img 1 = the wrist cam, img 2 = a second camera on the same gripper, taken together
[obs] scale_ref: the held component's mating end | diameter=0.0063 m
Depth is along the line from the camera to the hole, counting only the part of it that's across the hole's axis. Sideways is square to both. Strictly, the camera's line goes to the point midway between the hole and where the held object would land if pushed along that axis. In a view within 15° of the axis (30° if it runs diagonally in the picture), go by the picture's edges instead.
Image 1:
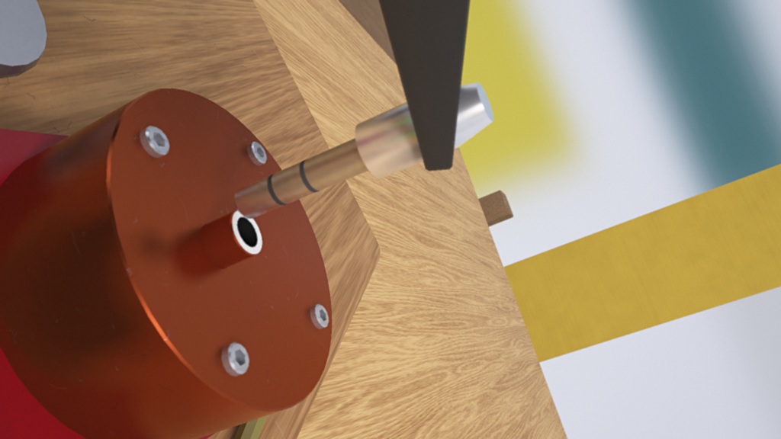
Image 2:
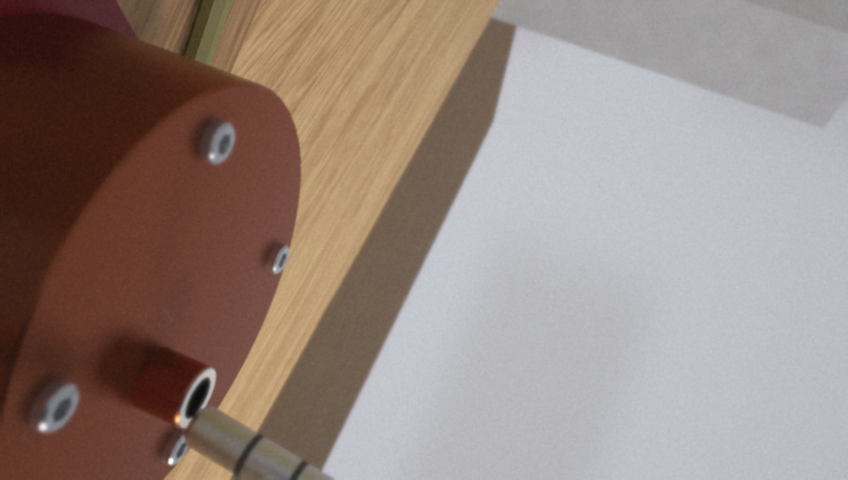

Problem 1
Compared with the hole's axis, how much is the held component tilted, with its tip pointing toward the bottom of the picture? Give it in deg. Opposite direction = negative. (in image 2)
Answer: -6

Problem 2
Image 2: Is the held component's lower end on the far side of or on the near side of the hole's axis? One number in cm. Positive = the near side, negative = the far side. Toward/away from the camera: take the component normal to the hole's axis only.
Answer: 0.5

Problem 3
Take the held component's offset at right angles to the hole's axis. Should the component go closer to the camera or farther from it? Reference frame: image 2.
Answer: Farther

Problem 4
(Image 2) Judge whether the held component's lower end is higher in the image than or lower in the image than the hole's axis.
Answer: lower

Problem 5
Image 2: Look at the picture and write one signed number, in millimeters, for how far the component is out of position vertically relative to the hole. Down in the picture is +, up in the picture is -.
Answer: +3 mm

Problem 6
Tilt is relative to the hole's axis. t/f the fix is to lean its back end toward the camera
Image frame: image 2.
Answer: true

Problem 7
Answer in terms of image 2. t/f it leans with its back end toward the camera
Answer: false
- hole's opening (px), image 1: (247, 232)
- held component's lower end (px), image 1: (242, 205)
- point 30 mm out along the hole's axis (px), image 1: (375, 174)
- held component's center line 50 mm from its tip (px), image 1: (473, 106)
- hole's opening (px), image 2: (197, 397)
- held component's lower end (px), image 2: (194, 422)
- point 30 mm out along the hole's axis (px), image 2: (376, 477)
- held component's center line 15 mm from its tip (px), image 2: (282, 475)
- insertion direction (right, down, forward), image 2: [-0.92, -0.36, 0.14]
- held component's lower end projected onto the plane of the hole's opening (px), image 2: (176, 414)
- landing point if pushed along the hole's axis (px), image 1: (229, 210)

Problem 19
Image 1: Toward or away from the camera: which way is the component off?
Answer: Toward the camera

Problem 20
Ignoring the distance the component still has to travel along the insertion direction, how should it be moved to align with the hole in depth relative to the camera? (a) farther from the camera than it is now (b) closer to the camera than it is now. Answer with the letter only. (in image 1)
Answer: a
